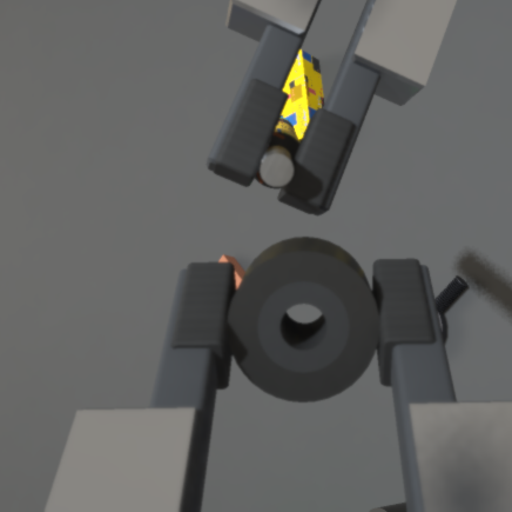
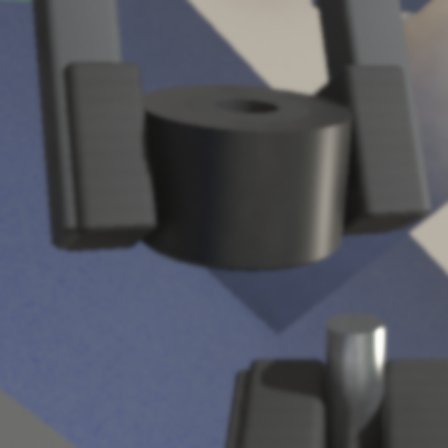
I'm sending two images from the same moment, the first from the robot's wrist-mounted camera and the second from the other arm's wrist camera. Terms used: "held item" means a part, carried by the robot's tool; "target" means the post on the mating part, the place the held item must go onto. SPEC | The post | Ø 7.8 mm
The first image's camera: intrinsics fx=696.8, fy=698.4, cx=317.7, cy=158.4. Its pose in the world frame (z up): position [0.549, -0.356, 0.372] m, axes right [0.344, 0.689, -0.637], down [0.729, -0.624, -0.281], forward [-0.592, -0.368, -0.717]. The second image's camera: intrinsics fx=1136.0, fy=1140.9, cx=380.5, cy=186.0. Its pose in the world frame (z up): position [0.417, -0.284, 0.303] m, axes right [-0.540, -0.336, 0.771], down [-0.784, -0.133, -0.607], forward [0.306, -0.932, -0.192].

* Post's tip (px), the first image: (276, 170)
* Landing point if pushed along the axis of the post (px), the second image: (239, 262)
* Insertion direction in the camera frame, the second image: [-0.02, 0.97, 0.24]
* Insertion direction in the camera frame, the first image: [-0.06, -0.10, 0.99]
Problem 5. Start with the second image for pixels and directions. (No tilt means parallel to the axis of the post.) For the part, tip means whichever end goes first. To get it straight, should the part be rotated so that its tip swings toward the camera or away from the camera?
Toward the camera
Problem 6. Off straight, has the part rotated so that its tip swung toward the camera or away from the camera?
Away from the camera
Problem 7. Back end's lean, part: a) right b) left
a
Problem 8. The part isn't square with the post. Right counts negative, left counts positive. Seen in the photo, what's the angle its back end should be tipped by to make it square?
4°
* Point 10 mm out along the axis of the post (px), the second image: (356, 250)
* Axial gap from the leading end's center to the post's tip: 4 mm
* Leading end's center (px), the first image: (304, 302)
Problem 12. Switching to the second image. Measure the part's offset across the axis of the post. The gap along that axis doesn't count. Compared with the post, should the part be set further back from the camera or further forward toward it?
Further forward
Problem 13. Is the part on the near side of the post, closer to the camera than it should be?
No
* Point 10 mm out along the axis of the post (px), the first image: (276, 175)
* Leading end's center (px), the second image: (239, 237)
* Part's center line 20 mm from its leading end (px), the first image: (303, 326)
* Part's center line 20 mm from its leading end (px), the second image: (246, 108)
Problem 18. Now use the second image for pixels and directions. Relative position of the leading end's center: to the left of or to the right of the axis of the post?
Left
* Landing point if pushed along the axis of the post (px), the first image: (304, 297)
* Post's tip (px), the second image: (355, 323)
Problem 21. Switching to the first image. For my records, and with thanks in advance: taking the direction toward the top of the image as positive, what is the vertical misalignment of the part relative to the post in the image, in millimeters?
-31 mm
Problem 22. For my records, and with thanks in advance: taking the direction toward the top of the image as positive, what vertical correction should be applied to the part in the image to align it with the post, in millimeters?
+31 mm
